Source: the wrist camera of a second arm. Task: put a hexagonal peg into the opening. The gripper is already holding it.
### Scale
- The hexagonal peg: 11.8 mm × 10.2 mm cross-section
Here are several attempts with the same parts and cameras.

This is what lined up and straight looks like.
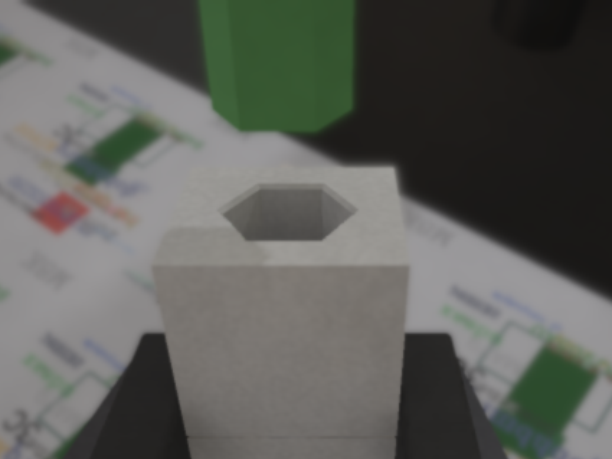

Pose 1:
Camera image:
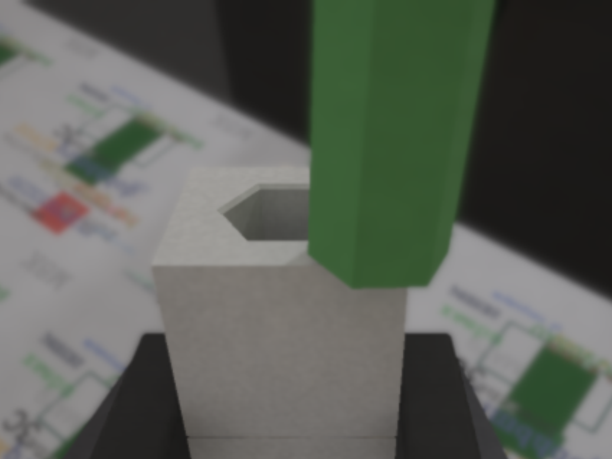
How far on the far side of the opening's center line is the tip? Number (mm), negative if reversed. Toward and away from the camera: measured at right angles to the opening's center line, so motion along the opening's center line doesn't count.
-8.7
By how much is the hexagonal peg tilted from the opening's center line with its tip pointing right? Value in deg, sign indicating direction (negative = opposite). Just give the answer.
-3
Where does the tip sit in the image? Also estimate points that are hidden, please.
[379, 253]
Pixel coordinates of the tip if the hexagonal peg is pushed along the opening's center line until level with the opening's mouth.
[379, 258]
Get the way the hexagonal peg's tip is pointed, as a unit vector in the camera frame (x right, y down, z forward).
[-0.05, 0.78, 0.62]
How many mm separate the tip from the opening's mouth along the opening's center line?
0.5 mm
